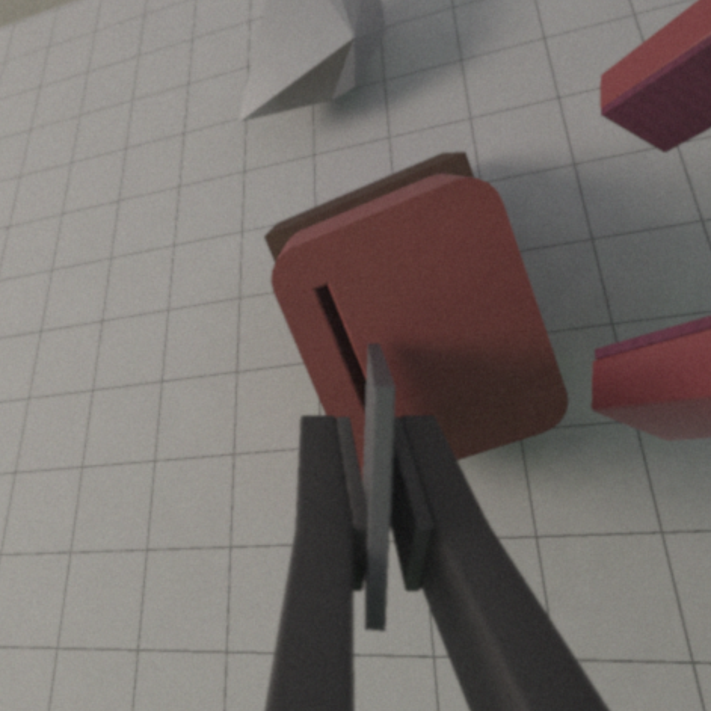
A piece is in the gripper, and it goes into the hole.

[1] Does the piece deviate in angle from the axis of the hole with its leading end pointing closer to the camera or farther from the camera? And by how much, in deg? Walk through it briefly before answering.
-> If it were straight, the piece would be seen about 22° from end-on
It's seen about 10° from end-on
Its rear end leans 22 - 10 = 12° closer to the camera, so its leading end points farther from the camera
Final answer: Farther, 12 degrees
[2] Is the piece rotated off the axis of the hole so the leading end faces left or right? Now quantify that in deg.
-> Right, 1 degree
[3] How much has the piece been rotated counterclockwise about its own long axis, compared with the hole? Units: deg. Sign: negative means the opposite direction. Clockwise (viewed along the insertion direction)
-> -23
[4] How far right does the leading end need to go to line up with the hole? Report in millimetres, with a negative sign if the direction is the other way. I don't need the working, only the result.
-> -4.2
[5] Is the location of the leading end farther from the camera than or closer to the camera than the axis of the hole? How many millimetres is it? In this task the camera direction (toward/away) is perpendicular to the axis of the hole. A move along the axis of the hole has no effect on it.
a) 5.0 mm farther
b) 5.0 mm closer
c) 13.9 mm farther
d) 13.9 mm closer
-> c
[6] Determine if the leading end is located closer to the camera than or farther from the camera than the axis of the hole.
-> Farther
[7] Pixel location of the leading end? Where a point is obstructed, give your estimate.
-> [371, 411]
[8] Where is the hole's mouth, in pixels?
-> [347, 349]
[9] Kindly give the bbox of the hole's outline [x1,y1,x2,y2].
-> [315, 284, 377, 412]
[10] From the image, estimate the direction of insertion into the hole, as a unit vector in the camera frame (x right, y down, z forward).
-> [0.12, -0.27, 0.96]
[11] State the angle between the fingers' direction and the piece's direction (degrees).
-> 28 degrees
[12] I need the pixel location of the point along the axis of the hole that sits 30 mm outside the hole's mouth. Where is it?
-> [349, 393]
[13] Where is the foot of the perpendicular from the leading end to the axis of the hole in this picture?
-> [347, 356]
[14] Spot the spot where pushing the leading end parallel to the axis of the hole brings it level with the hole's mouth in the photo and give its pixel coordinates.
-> [370, 403]
